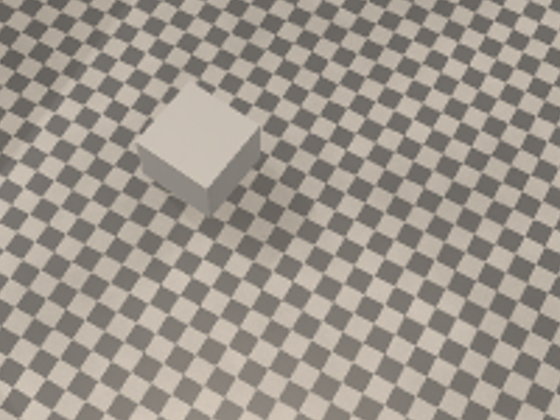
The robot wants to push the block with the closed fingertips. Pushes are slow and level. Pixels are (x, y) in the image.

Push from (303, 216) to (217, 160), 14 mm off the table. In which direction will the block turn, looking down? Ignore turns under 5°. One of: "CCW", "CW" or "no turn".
no turn
